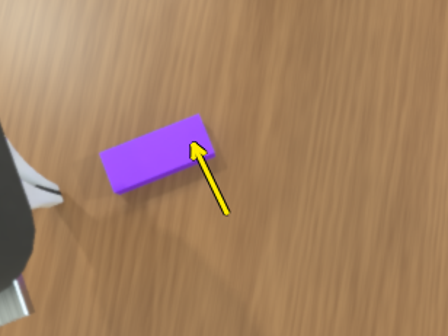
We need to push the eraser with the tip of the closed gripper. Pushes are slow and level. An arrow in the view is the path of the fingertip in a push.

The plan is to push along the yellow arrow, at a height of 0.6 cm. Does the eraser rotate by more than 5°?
Yes.

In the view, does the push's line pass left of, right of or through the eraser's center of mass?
Right of it

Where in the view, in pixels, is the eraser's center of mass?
(158, 154)

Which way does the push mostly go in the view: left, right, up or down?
up

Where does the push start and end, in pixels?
From (226, 212) to (193, 144)
